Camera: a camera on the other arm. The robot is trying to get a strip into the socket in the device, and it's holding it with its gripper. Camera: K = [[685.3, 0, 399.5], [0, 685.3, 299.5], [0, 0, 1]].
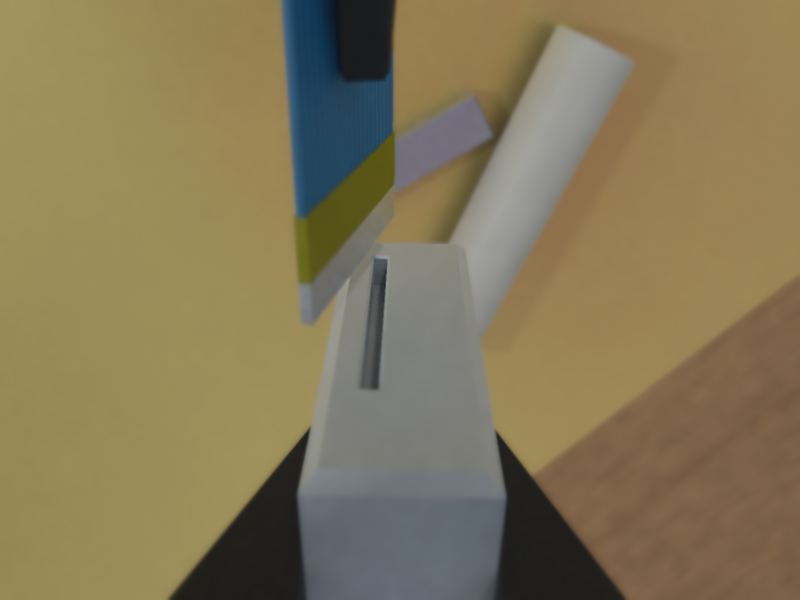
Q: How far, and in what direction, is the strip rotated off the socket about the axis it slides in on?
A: 15 degrees clockwise
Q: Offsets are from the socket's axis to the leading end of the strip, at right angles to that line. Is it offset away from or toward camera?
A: Away
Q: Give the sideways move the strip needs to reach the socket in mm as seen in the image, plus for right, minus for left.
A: +2.1 mm
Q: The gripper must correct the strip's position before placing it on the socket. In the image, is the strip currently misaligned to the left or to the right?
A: To the left
